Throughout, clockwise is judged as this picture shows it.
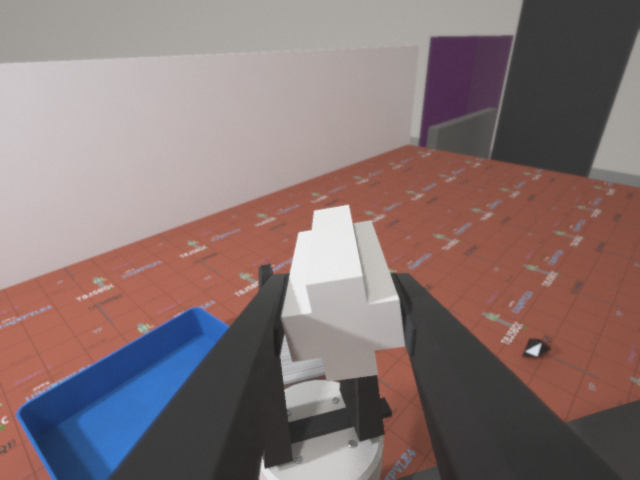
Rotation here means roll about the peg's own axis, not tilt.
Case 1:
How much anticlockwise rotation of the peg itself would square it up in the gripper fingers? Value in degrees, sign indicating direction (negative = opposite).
-10
